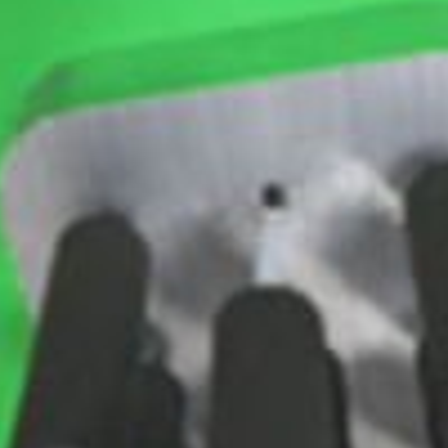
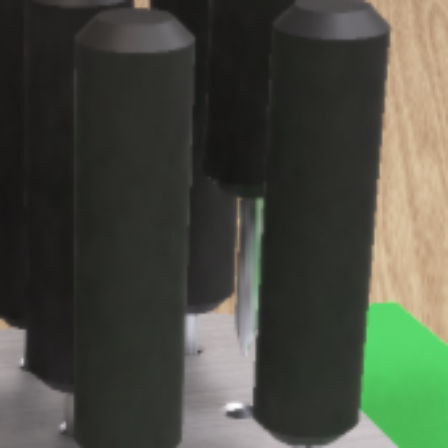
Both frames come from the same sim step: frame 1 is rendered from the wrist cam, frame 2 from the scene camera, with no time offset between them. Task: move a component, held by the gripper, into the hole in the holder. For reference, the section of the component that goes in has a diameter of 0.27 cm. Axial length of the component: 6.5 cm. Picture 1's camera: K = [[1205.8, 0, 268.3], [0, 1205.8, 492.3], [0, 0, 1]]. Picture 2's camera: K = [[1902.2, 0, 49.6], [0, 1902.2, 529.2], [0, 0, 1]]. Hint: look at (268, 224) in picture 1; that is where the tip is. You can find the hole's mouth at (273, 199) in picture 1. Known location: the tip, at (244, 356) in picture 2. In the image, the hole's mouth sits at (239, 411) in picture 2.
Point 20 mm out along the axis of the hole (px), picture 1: (276, 291)
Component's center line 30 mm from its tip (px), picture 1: (268, 381)
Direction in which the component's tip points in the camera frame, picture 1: [0.00, -0.66, 0.76]
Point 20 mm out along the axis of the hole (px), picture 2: (247, 246)
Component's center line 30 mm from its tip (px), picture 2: (258, 96)
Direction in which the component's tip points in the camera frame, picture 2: [0.00, 0.89, 0.45]
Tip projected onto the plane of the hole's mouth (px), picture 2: (242, 408)
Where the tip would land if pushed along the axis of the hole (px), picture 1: (268, 196)
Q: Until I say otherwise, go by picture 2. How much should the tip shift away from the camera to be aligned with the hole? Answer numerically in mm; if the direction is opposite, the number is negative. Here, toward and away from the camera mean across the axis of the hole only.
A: -0.7
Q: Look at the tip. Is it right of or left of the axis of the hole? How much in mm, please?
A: Right, 0.3 mm
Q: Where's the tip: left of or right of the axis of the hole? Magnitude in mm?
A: Right, 0.3 mm
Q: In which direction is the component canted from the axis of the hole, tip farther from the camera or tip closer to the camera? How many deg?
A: Closer, 1°
